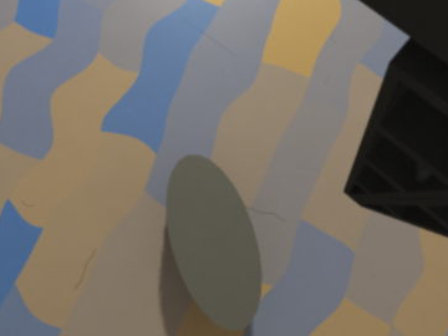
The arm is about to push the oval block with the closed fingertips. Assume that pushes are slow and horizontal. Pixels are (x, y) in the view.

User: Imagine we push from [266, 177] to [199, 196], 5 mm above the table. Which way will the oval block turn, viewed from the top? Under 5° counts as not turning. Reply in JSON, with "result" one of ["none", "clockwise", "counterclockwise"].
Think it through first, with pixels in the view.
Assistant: In the view, it goes mostly left.
The center of mass is at [210, 237].
The push's line passes above the center of mass.
Pushing left, above the center of mass, turns it counterclockwise.
Answer: {"result": "counterclockwise"}
